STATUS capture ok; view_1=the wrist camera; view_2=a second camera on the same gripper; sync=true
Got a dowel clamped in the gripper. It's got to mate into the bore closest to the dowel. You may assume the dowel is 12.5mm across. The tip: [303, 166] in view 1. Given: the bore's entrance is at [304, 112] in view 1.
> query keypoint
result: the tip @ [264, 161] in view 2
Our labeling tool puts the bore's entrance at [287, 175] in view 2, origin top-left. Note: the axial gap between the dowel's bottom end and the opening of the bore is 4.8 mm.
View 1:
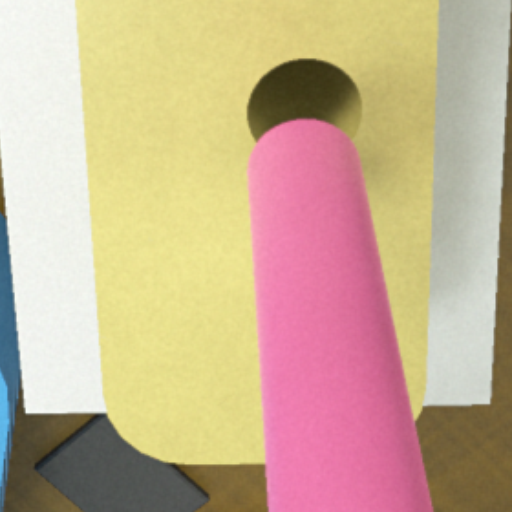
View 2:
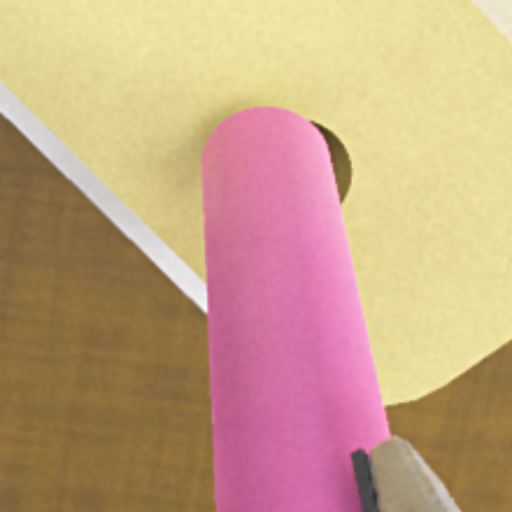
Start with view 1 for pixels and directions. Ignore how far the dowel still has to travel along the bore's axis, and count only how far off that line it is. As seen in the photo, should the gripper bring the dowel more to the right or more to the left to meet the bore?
It should bring it more to the right.

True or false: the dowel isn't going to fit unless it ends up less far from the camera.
True

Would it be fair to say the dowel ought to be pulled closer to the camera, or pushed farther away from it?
pulled

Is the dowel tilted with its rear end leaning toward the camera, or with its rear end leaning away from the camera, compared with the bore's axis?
Away

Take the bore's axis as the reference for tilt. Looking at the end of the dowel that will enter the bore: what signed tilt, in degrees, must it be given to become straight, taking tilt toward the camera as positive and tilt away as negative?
-3.0°

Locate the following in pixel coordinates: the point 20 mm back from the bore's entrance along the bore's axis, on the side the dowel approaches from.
[318, 183]

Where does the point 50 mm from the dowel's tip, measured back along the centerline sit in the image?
[338, 430]

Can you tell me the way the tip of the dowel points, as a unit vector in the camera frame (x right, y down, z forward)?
[0.11, -0.48, 0.87]

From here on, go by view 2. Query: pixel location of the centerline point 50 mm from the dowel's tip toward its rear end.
[298, 421]

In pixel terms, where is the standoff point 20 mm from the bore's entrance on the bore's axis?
[306, 269]

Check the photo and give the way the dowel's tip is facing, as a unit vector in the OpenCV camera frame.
[0.14, -0.35, 0.93]

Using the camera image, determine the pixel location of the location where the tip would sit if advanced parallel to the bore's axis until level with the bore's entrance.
[261, 141]

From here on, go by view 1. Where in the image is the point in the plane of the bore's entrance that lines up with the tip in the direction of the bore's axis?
[300, 149]

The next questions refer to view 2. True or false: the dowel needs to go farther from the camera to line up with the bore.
True

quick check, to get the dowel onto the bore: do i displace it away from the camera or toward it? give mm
away from the camera, 4.2 mm
